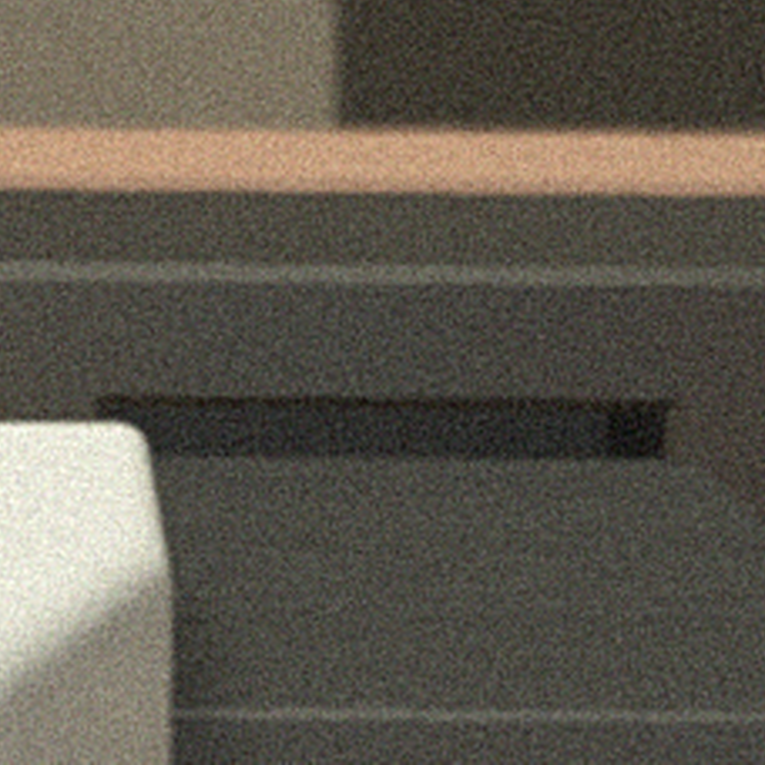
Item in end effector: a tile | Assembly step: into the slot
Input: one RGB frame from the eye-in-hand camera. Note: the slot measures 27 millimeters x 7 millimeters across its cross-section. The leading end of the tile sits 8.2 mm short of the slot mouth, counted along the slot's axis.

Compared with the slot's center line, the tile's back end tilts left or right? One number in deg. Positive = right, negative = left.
0

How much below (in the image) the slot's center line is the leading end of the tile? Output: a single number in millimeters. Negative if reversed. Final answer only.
0.0

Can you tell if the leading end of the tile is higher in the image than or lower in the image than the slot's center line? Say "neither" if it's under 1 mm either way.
neither

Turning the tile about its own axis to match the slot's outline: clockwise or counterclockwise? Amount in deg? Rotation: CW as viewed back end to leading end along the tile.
0°

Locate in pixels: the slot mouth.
(389, 484)

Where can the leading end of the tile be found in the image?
(407, 524)

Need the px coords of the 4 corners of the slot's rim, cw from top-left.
(111, 409), (669, 414), (668, 559), (109, 555)

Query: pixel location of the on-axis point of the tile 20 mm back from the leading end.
(478, 651)

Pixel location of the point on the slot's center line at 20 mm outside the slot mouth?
(452, 594)

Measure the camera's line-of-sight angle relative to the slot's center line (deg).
15°

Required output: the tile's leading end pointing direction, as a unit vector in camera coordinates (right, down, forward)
[-0.01, 0.02, 1.00]

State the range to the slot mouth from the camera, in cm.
13.9 cm

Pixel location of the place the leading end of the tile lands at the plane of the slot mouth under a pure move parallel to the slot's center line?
(385, 483)

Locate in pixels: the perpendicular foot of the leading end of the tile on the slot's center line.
(413, 525)
